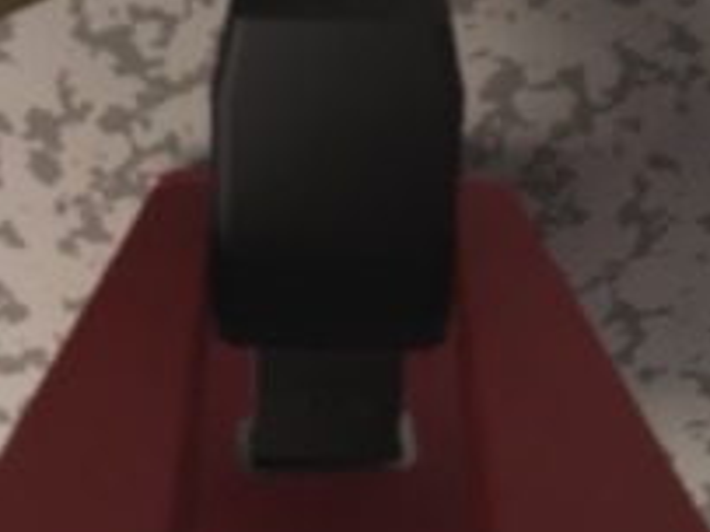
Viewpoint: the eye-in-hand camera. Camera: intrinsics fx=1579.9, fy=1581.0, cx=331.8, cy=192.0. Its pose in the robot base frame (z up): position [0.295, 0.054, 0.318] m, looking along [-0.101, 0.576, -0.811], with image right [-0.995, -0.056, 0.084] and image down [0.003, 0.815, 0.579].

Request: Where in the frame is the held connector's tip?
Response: (326, 444)
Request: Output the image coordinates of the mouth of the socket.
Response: (326, 442)
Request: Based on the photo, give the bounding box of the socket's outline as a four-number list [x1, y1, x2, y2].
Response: [249, 416, 404, 469]
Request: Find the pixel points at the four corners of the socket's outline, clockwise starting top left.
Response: (249, 425), (397, 416), (404, 459), (252, 469)
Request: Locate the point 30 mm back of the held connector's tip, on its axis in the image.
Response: (336, 116)
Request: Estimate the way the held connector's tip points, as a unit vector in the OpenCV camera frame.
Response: [-0.03, 0.89, 0.45]
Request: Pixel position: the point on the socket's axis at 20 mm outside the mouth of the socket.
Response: (324, 254)
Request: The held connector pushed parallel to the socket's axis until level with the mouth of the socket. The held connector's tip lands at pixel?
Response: (326, 450)
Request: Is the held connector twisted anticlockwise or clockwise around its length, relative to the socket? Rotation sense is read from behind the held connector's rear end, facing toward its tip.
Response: Clockwise
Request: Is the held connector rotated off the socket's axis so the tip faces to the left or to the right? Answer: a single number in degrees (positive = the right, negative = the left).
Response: -2
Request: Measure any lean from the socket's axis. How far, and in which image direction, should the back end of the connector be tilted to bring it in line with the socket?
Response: 2° to the left
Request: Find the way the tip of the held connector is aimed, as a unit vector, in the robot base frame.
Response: [-0.02, 0.99, 0.15]
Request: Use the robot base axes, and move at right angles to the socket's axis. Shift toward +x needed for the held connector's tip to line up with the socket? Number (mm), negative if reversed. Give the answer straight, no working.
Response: 0.0
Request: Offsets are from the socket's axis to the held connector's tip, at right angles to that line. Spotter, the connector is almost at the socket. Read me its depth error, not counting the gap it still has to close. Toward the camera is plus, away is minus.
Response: +0.9 mm
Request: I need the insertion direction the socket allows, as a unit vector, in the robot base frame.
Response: [-0.06, 1.00, 0.00]
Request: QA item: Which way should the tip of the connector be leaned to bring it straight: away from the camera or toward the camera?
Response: The tip should be leaned 9° away from the camera.
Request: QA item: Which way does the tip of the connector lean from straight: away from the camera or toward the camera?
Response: The tip leans 9° toward the camera.
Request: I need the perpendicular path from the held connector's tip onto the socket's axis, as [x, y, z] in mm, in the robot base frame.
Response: [0.0, 0.0, -0.9]
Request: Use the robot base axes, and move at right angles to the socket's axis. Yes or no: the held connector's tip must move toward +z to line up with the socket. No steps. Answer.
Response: No
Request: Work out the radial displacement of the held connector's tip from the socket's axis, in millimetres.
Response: 1.0 mm
